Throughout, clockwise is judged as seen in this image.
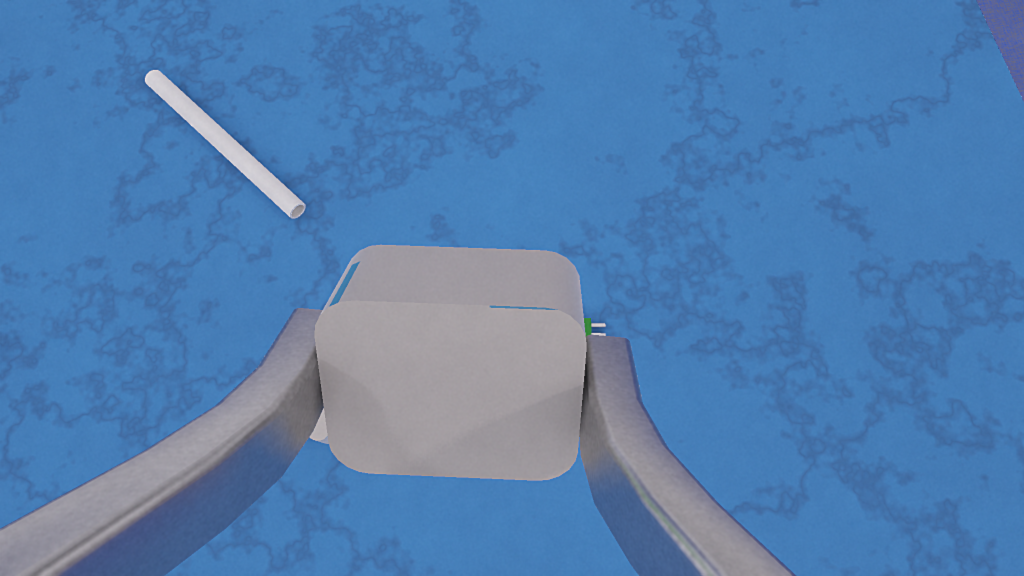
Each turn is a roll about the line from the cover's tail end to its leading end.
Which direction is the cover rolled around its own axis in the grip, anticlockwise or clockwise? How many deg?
3.6° anticlockwise
